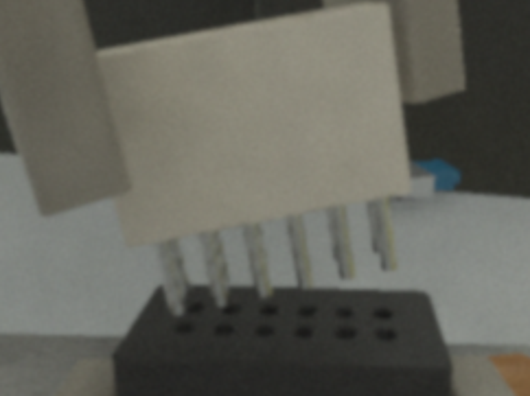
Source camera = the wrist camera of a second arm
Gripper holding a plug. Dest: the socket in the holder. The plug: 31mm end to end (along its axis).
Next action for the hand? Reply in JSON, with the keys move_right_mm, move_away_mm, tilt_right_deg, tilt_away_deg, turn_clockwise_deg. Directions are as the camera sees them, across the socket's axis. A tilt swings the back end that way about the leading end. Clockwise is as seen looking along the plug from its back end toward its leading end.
{"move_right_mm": 0.2, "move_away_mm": 2.5, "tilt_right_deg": 10, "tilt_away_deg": 2, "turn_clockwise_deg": 9}
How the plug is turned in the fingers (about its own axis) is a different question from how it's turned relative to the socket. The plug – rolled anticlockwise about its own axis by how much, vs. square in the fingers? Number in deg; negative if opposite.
-23
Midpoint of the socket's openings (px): (285, 319)
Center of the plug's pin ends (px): (283, 278)
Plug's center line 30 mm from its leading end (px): (234, 33)
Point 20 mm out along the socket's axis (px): (284, 171)
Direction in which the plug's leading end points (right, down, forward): [0.17, 0.94, 0.28]
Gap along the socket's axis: 7.1 mm
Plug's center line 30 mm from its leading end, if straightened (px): (281, 28)
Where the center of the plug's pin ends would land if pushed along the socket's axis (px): (284, 330)
